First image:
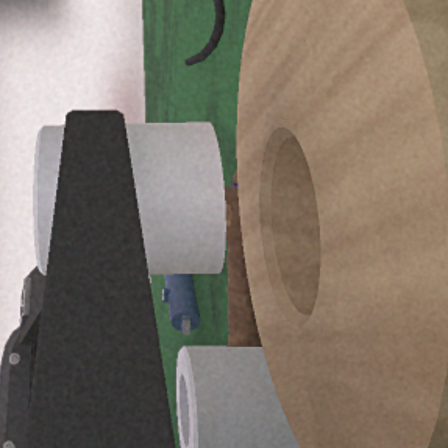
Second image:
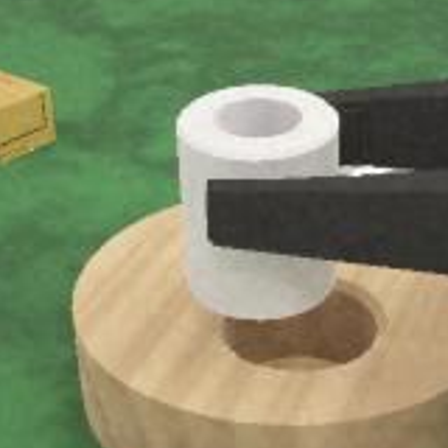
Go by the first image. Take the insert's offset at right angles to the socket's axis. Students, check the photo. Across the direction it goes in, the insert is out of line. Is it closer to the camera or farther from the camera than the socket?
Farther

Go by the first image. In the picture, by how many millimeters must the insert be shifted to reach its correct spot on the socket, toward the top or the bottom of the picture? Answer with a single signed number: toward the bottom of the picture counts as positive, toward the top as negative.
+4.5 mm

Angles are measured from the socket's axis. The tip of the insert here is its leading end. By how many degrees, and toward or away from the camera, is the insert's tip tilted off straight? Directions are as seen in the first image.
2 degrees, toward the camera.

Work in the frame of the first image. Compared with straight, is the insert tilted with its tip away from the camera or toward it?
It's tilted with its tip toward the camera.
